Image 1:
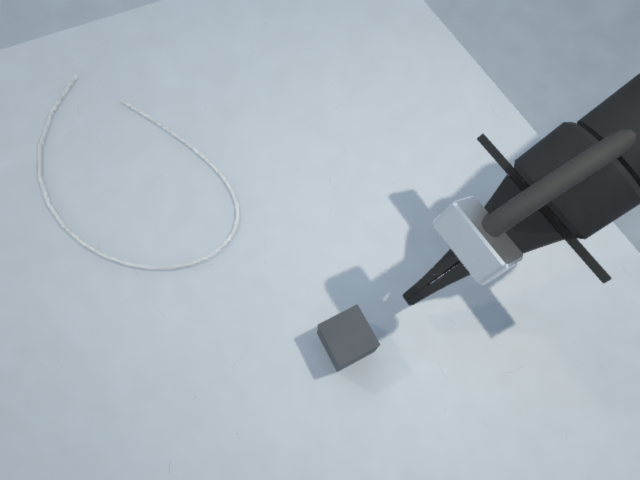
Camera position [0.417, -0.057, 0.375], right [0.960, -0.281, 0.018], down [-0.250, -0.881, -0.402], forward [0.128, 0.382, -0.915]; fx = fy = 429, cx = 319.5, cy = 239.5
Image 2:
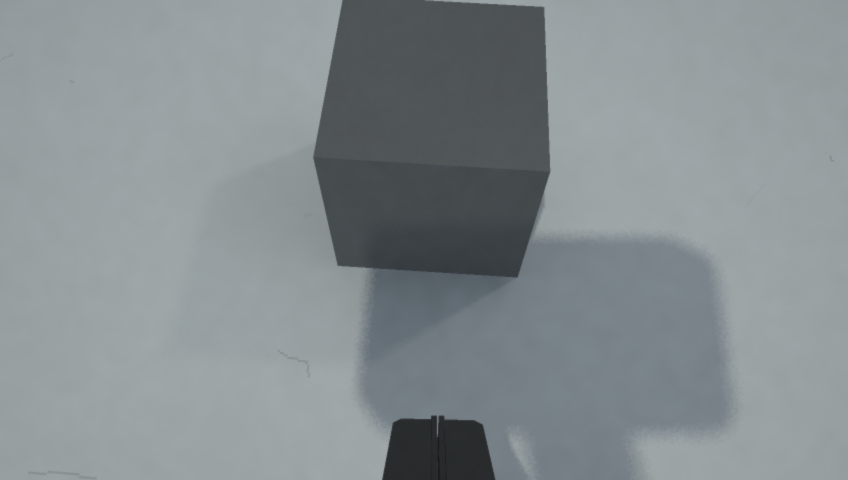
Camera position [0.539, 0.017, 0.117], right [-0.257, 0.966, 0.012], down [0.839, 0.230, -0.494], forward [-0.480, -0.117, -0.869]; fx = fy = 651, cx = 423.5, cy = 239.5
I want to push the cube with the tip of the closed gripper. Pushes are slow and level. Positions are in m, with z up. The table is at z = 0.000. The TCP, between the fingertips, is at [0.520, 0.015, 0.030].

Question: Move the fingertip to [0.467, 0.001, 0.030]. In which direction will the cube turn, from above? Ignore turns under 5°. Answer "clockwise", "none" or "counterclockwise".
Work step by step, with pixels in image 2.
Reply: The push goes from [436, 436] to [436, 118].
In image 2, it goes mostly up.
The center of mass is at [434, 143]. Projected to the push's height, it's at [436, 102].
The push's line passes through the center of mass.
Pushing up, through the center of mass, slides it with almost no turn.
Answer: none
